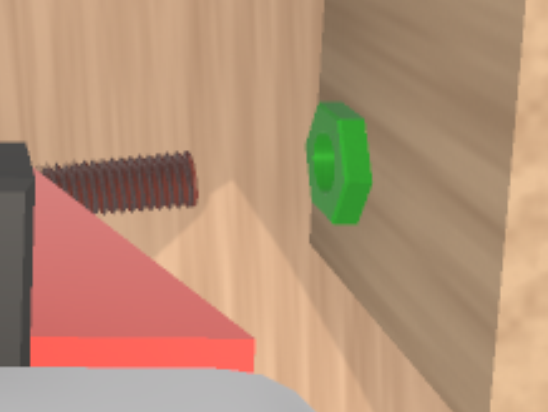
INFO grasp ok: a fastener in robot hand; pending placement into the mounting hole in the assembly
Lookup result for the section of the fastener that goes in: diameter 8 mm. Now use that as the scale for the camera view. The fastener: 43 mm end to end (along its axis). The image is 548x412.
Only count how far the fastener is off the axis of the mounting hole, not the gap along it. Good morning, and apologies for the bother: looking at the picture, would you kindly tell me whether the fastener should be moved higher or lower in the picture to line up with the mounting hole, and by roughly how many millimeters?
Higher, by 2.4 mm
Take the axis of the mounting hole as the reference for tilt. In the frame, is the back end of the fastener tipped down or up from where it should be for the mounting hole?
down
